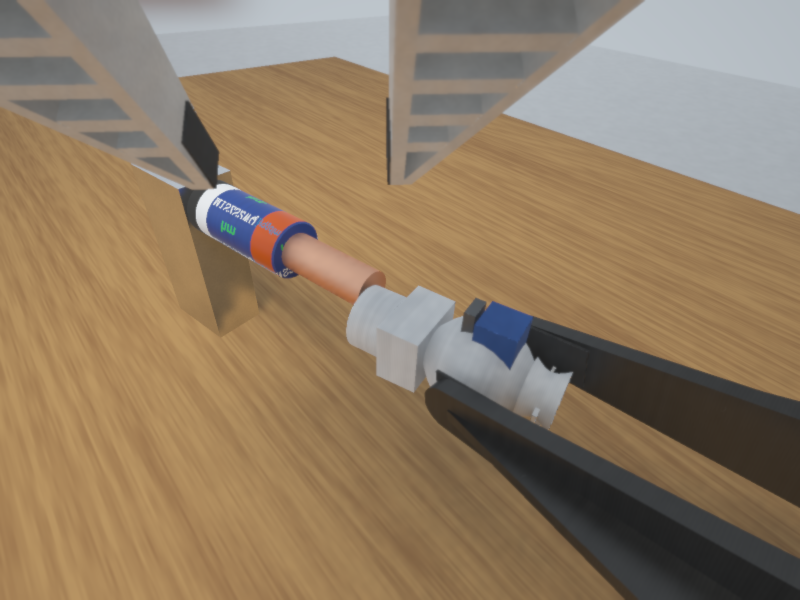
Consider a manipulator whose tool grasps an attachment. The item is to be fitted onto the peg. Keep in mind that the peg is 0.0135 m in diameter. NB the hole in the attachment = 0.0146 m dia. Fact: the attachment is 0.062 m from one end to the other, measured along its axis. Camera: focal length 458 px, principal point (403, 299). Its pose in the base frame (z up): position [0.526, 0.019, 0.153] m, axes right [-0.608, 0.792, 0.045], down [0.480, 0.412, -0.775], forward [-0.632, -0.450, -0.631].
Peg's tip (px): (372, 291)
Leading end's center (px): (365, 315)
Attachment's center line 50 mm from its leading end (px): (515, 383)
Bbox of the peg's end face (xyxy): [358, 271, 385, 310]
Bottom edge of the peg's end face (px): (361, 309)
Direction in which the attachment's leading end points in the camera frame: [-0.85, -0.36, 0.38]
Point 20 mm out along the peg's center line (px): (424, 318)
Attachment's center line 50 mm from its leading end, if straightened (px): (507, 395)
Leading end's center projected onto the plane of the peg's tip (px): (362, 313)
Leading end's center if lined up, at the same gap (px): (375, 292)
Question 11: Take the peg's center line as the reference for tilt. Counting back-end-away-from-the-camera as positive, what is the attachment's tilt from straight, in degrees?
4 degrees
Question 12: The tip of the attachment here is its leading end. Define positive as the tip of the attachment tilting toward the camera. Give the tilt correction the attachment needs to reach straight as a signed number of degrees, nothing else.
-4
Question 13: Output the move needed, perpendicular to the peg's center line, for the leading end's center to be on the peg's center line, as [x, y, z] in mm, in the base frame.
[-4.8, 0.0, 6.1]
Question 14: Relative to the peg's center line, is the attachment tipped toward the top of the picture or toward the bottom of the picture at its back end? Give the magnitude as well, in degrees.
Up, 5 deg
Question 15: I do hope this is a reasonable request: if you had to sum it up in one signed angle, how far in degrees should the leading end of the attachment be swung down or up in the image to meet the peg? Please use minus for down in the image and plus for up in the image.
+5°
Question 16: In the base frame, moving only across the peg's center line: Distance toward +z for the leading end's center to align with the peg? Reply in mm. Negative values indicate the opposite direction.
+6.1
